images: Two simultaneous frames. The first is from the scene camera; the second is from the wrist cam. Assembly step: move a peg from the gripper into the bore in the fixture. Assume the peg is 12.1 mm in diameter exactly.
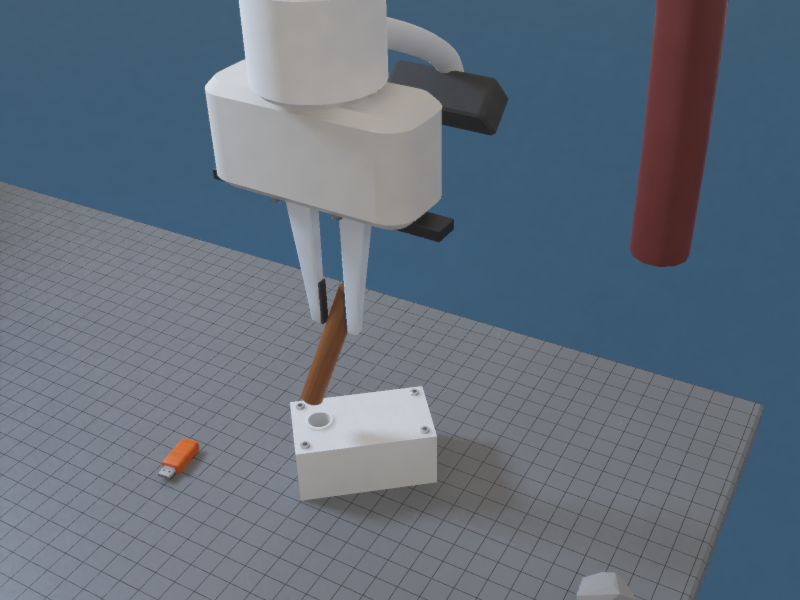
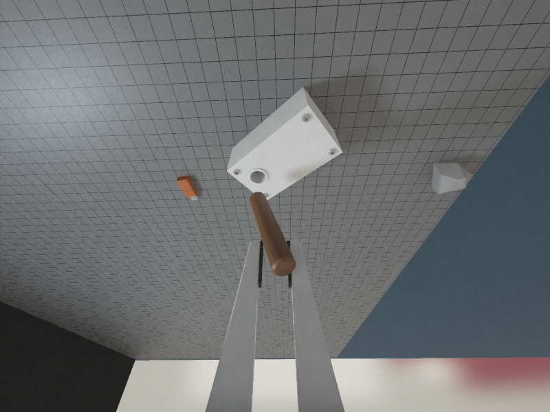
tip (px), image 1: (311, 400)
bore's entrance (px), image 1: (319, 419)
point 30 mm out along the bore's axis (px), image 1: (315, 376)
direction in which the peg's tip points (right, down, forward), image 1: [-0.32, 0.83, 0.46]
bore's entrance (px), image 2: (257, 177)
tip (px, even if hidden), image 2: (257, 198)
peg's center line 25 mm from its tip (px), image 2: (264, 215)
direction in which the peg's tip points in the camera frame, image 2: [-0.25, -0.49, 0.84]
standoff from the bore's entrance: 18.1 mm
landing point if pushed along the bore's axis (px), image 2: (258, 182)
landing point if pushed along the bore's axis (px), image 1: (313, 425)
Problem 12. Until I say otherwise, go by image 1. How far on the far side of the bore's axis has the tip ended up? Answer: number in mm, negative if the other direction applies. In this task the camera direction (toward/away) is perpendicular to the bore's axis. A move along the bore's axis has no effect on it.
-4.4
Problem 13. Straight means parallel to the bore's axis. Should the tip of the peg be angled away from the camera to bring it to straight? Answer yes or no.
yes
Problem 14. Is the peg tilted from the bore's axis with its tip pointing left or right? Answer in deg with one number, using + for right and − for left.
-20
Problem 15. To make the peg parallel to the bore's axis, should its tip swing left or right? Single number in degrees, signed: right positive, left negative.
20
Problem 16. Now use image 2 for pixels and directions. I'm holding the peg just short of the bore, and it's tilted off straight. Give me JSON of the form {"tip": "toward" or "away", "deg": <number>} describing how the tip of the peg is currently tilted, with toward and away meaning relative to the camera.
{"tip": "away", "deg": 17}
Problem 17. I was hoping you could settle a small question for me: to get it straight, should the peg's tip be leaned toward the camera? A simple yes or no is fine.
Yes
